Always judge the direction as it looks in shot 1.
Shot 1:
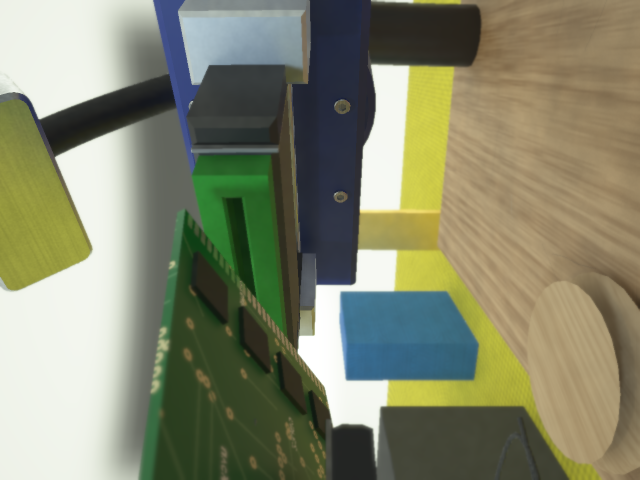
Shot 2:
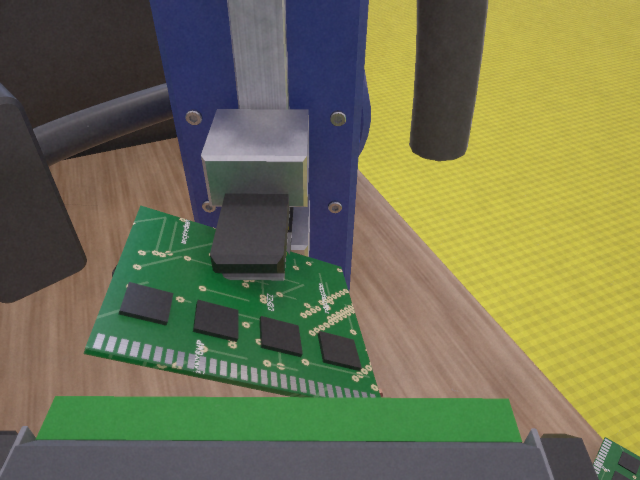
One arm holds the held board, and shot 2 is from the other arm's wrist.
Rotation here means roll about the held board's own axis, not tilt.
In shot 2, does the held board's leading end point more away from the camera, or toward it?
Toward
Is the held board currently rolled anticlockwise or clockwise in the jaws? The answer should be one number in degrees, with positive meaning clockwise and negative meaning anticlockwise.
-25
